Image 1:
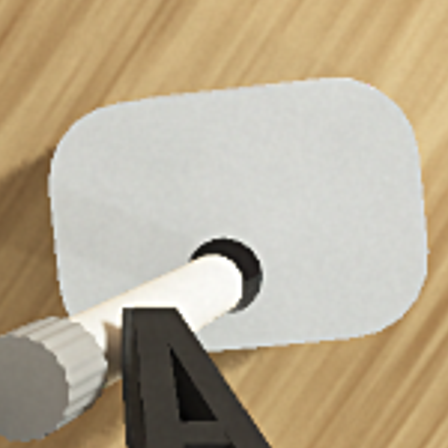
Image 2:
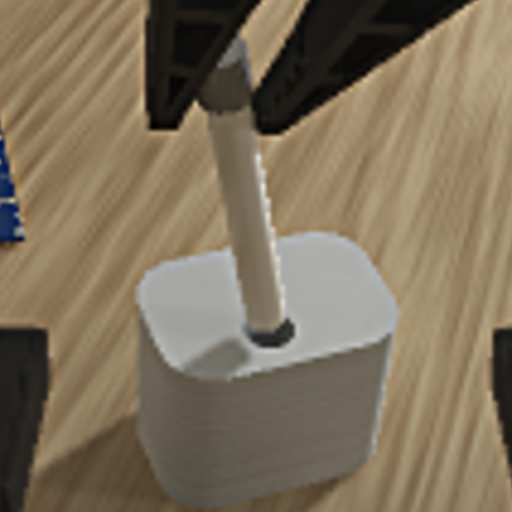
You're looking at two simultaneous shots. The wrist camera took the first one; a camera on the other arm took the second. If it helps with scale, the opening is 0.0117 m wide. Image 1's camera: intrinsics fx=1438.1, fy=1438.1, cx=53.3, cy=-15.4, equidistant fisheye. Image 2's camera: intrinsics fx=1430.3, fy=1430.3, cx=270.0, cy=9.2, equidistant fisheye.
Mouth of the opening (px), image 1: [223, 276]
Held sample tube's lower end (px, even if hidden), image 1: [214, 284]
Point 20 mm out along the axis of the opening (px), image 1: [213, 298]
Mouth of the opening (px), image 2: [269, 329]
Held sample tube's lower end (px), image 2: [266, 318]
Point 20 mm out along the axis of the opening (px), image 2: [275, 262]
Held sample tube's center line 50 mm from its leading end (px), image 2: [234, 145]
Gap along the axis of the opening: 0.42 cm
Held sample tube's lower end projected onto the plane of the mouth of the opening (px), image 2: [265, 331]
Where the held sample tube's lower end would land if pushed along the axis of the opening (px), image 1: [216, 280]
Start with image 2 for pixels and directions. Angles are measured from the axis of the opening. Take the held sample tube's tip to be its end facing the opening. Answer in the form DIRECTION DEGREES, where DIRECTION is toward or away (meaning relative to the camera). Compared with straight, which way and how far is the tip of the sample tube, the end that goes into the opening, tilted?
away 3
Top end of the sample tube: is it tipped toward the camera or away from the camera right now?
toward
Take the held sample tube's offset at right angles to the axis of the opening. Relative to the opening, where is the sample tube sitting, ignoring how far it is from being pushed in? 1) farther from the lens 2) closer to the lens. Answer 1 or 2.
2
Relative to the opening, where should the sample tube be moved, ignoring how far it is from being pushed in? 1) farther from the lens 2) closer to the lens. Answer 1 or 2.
1
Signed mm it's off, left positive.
0.8 mm
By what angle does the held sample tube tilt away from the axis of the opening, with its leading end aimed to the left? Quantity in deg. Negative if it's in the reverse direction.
-10
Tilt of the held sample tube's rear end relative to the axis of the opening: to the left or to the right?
Left
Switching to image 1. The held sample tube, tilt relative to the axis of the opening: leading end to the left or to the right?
Right
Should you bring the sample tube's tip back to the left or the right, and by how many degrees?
The left, 11°
